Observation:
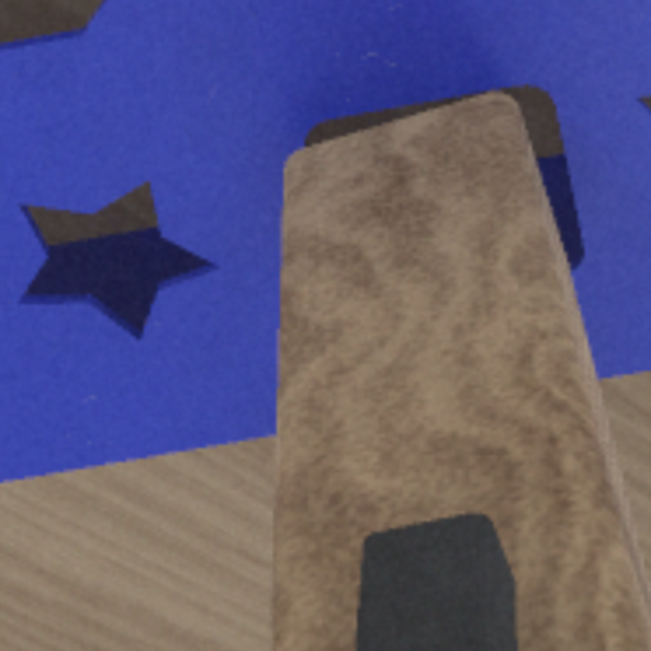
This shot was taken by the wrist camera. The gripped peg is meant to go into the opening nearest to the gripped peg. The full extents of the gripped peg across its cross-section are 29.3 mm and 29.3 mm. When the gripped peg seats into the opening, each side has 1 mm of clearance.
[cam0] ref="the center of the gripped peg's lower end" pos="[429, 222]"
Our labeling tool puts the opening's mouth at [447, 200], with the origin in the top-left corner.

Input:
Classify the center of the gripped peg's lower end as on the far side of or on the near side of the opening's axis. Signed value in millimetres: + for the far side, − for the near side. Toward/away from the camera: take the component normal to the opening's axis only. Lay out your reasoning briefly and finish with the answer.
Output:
Tip at [429, 222], opening at [447, 200]
Gap along the axis ≈ 5.7 mm
Pushed straight in, it lands at [428, 192]
Its miss has a component of 9.5 px to the near side
Scale that way ≈ 6.25 px/mm
Offset = 9.5 / 6.25 = 1.5 mm
So: -1.5
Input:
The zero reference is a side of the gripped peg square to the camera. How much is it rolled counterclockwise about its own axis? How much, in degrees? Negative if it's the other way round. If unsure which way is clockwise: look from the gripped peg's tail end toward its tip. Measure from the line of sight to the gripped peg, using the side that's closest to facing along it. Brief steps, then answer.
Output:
Across its tip, its midline runs from [314, 257] to [544, 188]
Square to the camera, that would run from [309, 238] to [548, 206]
So it's rolled about 10° counterclockwise
So: +10
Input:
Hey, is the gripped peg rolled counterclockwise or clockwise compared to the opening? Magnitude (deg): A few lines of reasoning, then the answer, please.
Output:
Across its tip, its midline runs from [314, 257] to [544, 188]
Matched to the opening, that would run from [311, 248] to [546, 197]
So it's rolled about 5° counterclockwise
So: Counterclockwise, 5°
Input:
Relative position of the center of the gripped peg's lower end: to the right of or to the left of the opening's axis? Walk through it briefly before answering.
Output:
Tip at [429, 222], opening at [447, 200]
Gap along the axis ≈ 5.7 mm
Pushed straight in, it lands at [428, 192]
Its miss has a component of 19.2 px left
Scale that way ≈ 7.99 px/mm
Offset = 19.2 / 7.99 = 2.4 mm
So: Left
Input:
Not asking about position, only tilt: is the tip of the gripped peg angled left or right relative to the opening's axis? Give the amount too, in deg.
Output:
Left, 2°
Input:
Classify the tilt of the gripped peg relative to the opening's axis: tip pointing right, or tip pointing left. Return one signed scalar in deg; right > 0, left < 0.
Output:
-2
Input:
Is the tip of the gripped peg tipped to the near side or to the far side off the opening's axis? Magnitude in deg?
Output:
Far side, 9°
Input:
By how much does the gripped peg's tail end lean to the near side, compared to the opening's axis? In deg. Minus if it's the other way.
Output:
+9
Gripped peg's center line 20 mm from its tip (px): [440, 316]
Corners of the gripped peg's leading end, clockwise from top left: [276, 156], [512, 85], [575, 286], [350, 352]
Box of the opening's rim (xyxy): [297, 79, 588, 313]
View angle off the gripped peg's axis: 31°
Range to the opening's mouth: 22.1 cm
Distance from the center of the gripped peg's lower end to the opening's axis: 2.8 mm
